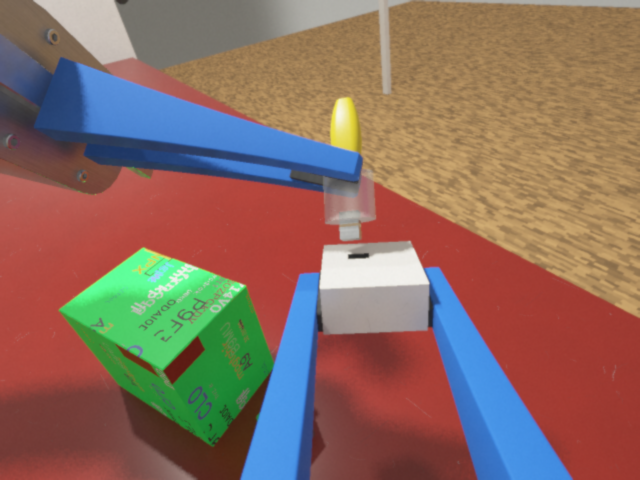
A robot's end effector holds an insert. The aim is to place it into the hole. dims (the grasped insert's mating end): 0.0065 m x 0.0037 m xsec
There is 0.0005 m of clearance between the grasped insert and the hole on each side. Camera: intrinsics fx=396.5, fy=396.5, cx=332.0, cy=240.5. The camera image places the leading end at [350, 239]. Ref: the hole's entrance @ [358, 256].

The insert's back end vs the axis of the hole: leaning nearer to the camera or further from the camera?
Further
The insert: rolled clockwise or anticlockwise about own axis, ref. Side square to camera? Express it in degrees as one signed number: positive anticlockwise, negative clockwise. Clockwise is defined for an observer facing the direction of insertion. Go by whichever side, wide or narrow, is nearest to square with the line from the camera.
-14
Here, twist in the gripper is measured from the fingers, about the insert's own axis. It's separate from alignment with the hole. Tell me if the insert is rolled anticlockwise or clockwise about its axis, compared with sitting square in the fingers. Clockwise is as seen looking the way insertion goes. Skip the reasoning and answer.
Clockwise
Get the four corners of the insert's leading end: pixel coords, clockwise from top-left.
[340, 239], [359, 237], [361, 239], [343, 241]
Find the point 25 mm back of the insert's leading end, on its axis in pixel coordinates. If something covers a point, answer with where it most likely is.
[347, 168]
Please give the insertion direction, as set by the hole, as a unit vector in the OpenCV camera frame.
[0.06, 0.93, 0.37]
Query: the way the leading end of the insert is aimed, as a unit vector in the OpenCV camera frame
[0.04, 0.99, -0.16]
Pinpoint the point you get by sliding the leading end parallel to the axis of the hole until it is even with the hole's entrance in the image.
[351, 256]
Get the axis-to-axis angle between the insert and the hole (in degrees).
31°
